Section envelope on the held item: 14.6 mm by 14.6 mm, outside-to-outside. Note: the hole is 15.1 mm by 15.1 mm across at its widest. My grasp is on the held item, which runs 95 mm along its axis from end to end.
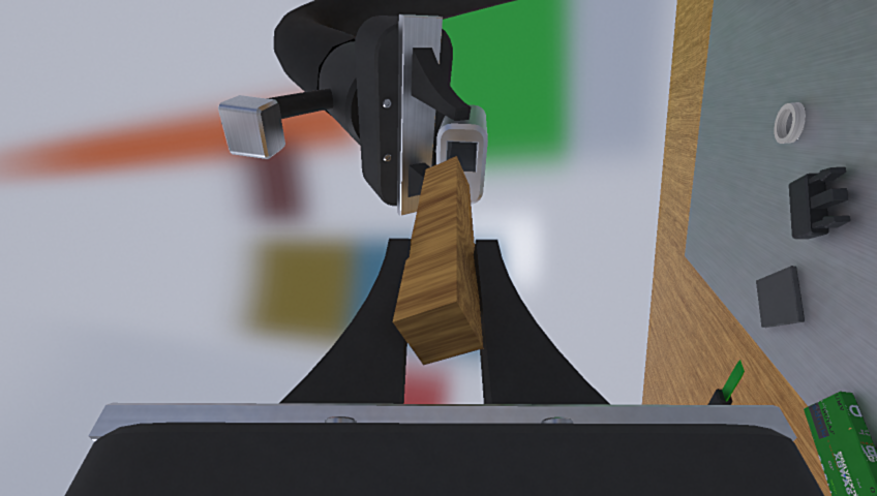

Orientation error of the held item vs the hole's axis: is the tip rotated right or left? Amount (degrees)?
left, 3 deg
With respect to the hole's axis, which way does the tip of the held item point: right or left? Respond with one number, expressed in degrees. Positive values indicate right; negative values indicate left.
-3
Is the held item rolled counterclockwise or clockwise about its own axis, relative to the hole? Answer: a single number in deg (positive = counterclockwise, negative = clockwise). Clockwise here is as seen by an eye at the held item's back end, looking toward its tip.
+26
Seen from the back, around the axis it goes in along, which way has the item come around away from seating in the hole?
Counterclockwise
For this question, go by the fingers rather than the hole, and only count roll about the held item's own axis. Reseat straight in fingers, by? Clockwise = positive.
+26°
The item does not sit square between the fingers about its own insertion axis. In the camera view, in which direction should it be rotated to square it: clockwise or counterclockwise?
Clockwise
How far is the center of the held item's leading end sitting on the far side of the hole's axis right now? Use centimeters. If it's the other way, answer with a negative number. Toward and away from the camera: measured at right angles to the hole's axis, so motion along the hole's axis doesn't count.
+0.1
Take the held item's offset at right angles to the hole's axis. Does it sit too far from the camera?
Yes.
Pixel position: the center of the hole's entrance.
[461, 157]
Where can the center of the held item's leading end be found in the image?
[448, 177]
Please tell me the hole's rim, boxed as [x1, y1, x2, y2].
[446, 141, 477, 172]
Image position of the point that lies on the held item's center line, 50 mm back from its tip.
[444, 233]
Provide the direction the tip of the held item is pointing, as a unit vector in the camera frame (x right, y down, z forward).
[0.04, -0.53, 0.85]
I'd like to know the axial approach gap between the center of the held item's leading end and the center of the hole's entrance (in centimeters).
2.8 cm
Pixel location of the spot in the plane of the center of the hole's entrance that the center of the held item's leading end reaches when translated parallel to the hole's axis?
[452, 158]
